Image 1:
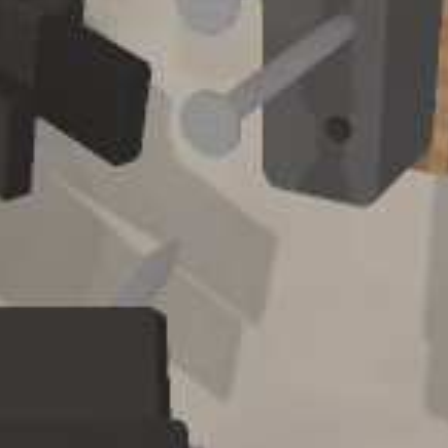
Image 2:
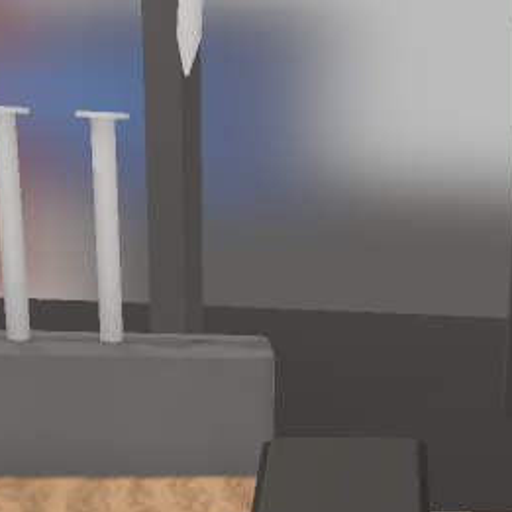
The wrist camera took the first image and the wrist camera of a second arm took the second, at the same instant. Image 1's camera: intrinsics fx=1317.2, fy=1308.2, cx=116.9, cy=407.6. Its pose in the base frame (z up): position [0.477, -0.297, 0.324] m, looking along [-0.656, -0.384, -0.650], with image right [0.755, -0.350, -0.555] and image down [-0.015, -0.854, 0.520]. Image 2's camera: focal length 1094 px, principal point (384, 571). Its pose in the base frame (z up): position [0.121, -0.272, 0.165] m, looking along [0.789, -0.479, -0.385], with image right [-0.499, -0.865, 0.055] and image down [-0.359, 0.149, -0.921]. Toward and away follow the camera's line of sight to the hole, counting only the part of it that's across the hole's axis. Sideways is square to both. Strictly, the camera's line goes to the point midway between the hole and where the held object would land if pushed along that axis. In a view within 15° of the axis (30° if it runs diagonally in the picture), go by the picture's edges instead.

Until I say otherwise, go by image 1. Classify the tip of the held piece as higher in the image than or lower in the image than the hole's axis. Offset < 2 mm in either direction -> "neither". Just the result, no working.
higher
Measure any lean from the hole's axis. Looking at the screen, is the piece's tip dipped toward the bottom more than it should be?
No
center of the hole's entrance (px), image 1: (338, 129)
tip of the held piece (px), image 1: (177, 240)
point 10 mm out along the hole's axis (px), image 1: (313, 150)
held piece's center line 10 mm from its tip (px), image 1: (151, 275)
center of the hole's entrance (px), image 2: (201, 341)
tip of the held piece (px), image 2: (186, 75)
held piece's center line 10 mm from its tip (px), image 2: (189, 21)
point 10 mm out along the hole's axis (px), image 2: (201, 295)
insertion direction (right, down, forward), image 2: [-0.05, 0.92, 0.39]
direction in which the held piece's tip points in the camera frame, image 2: [-0.10, 0.97, 0.23]
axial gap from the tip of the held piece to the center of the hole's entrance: 53.4 mm
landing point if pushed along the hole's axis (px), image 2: (190, 342)
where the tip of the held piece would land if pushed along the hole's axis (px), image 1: (329, 114)
